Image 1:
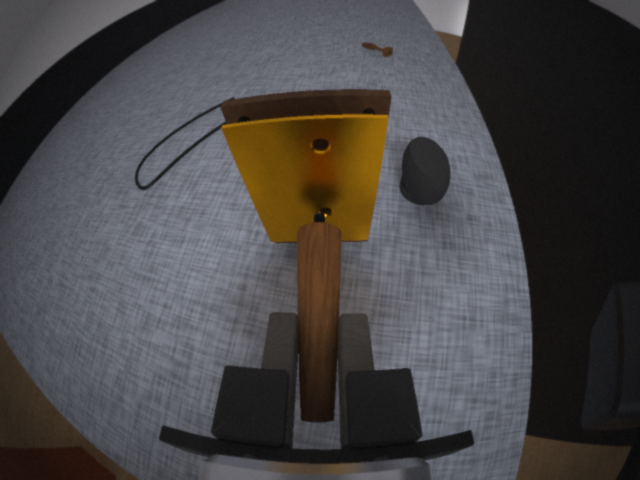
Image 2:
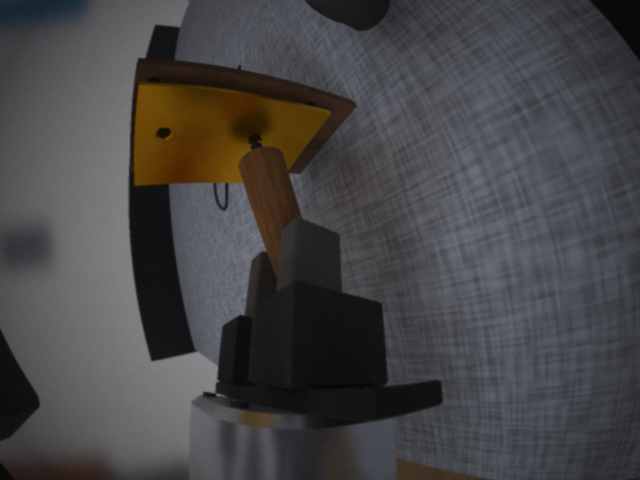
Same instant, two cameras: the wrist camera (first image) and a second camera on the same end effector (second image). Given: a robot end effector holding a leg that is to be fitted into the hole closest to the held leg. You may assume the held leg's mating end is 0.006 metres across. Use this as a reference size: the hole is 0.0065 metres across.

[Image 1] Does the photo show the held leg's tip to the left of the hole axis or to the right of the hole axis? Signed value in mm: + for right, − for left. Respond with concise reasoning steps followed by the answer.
Leading end at (319, 215), hole at (325, 212)
Gap along the axis ≈ 1.1 mm
Pushed straight in, it lands at (319, 214)
Its miss has a component of 6.3 px left
Scale that way ≈ 1.9 px/mm
Offset = 6.3 / 1.9 = 3.3 mm
Answer: -3.3

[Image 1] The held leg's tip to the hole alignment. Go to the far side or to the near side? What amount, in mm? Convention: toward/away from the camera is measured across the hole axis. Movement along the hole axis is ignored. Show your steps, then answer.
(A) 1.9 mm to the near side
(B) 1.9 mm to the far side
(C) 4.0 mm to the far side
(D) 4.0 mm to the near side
Image 1: leading end at (319, 215), hole at (325, 212)
Image 2: leading end at (256, 145), hole at (255, 139)
Let g be the gap along the axis, d the offset away from image 1's camera, and s the offset to the right in image 1
s ≈ -3.3 mm
In image 1 it looks 1.9 mm out along the axis: 0.82 g + 0.57 d + 0.01 s = 1.9
In image 2 it looks -0.4 mm across the axis (right is positive): 0.81 d + 0.59 s = -0.4
Solving: g = 1.0 mm, d = 1.9 mm
Answer: A

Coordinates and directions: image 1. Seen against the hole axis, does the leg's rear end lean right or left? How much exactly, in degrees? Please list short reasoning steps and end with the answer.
Leading end at (319, 215)
50 mm back along its center line: (318, 309)
If it were straight, that would be at (317, 309)
The difference has a component of 0.6 px right
At about 2.25 px/mm, that's 0.6 / 2.25 = 0.3 mm
Its rear end leans asin(0.3 / 50) = 0° that way
Answer: 0°
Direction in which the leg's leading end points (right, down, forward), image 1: [0.01, -0.88, 0.48]
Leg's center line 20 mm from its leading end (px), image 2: (265, 176)
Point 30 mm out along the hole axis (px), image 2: (269, 187)
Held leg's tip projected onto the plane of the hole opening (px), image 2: (255, 144)

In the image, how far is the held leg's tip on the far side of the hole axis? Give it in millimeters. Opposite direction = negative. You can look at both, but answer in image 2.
3.8
